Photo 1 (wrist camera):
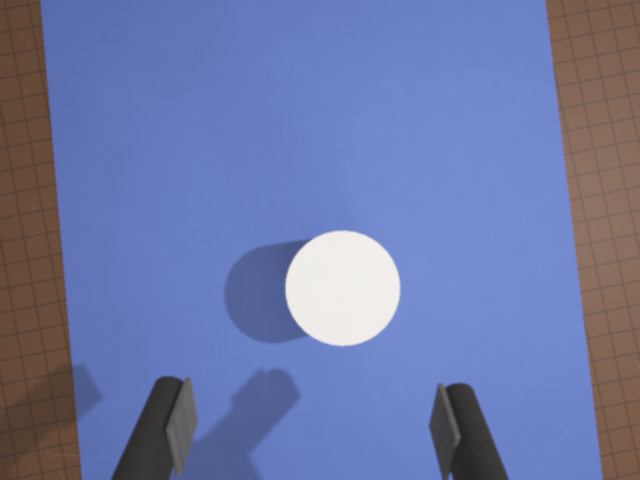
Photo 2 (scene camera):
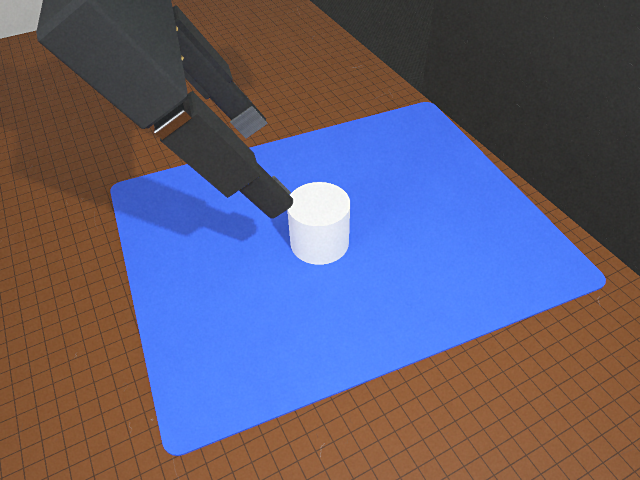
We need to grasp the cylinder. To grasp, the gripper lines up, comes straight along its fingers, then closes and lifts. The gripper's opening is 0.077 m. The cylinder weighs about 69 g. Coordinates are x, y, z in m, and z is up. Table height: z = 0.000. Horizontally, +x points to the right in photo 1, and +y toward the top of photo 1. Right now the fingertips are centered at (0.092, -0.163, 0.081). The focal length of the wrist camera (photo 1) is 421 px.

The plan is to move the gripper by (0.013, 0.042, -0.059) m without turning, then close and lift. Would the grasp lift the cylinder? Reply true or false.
true

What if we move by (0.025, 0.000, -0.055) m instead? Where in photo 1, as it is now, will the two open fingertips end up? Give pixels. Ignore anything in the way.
(286, 356) and (455, 360)

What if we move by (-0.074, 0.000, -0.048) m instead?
(57, 360) and (234, 364)

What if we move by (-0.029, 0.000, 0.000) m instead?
(106, 399) and (344, 404)
